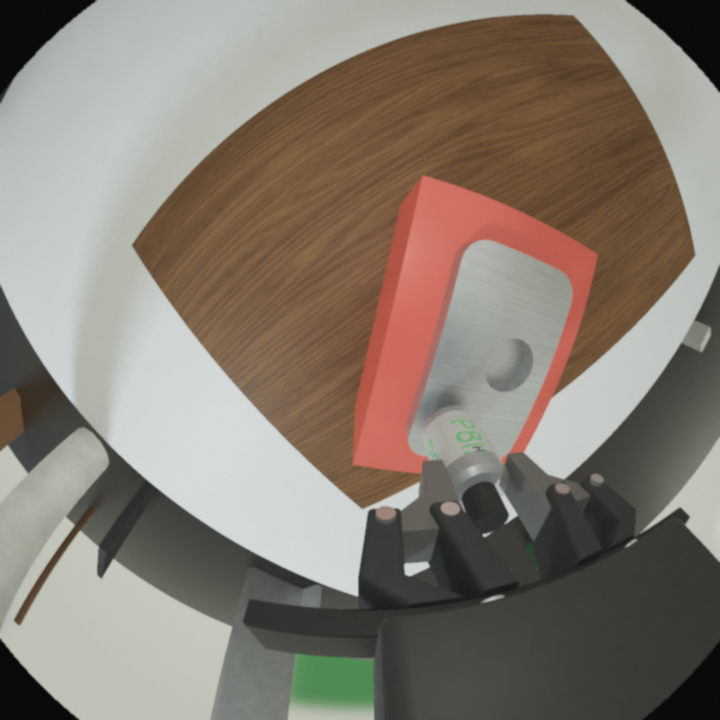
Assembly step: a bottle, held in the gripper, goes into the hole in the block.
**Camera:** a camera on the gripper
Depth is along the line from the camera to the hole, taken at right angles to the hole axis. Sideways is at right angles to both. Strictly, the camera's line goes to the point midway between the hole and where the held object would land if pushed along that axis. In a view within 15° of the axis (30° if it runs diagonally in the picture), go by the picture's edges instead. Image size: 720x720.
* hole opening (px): (510, 366)
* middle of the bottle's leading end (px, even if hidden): (448, 427)
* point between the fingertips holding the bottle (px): (472, 473)
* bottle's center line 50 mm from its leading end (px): (489, 518)
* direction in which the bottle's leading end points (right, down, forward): [0.00, -0.37, 0.93]
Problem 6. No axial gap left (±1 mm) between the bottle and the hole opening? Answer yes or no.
no
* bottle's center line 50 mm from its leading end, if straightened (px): (488, 518)
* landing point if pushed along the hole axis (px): (444, 418)
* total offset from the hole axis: 37.7 mm
